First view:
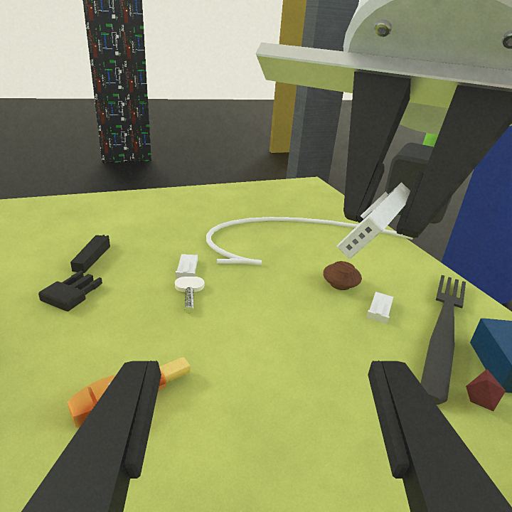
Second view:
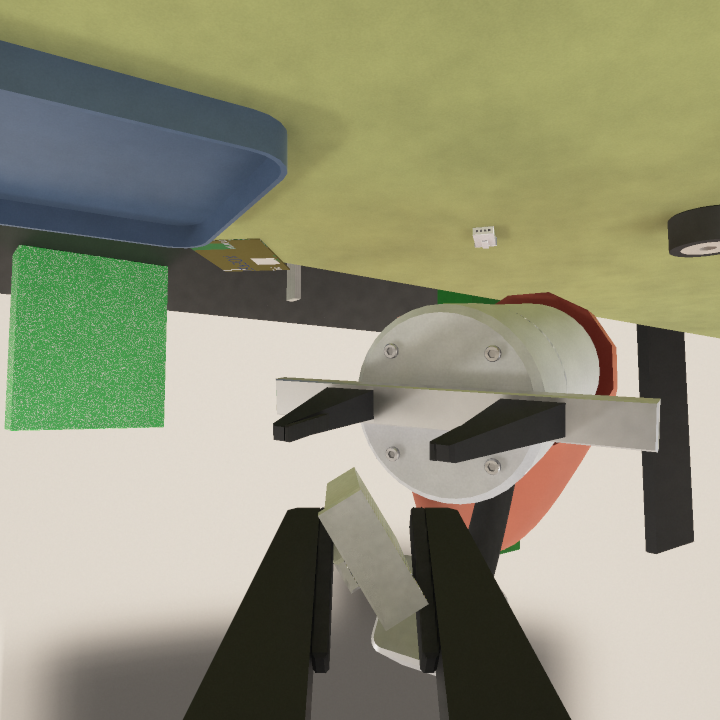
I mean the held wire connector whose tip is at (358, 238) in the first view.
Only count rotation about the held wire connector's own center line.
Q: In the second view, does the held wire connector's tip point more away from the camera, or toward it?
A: Away
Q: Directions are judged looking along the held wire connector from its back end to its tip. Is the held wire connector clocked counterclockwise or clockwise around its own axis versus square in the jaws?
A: Counterclockwise
